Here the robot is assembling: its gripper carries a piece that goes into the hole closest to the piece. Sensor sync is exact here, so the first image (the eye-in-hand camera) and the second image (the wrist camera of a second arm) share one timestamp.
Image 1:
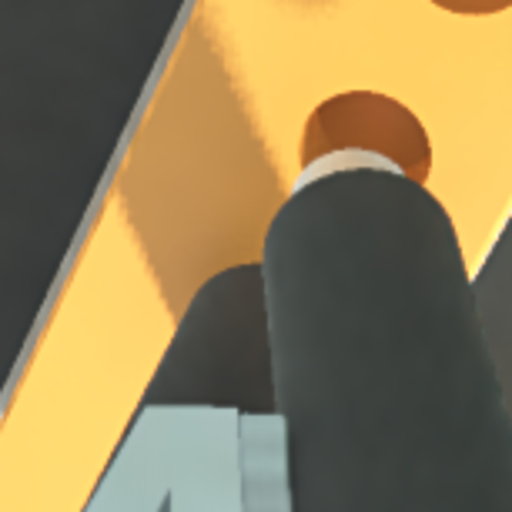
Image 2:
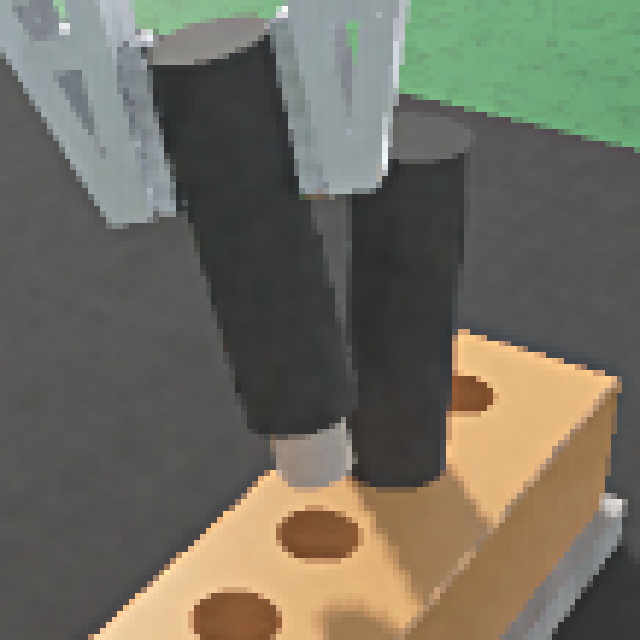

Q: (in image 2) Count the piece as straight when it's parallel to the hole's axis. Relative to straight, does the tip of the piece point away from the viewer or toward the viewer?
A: toward
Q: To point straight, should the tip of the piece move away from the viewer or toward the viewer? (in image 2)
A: away
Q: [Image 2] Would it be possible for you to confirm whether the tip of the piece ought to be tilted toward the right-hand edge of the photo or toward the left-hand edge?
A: It ought to be tilted toward the left-hand edge.
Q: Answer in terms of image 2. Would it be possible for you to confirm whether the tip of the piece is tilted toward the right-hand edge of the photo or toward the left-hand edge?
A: It is tilted toward the right-hand edge.
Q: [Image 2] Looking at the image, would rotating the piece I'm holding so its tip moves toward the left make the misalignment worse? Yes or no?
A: No
